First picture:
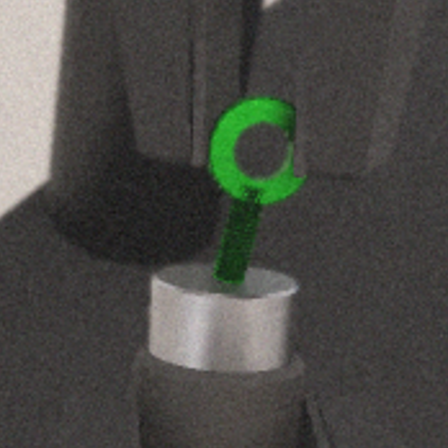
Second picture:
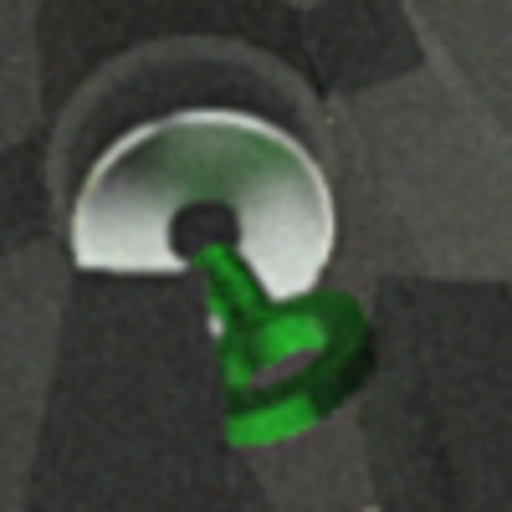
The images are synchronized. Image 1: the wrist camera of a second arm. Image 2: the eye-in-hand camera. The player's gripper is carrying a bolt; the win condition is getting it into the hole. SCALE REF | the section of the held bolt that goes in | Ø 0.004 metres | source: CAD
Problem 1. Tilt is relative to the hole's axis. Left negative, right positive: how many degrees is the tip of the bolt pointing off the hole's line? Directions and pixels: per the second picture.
-10°
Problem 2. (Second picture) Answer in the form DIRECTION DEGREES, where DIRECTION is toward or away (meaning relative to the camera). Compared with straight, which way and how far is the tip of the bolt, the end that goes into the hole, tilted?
away 2
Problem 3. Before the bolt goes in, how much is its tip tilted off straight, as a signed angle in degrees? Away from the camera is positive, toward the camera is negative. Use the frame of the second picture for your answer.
+2°
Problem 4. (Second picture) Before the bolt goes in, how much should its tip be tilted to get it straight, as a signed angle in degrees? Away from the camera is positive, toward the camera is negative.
-2°
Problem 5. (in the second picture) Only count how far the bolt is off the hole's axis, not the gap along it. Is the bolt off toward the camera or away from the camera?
away from the camera
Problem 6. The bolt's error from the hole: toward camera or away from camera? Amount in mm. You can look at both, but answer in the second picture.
Away from camera, 2.6 mm.
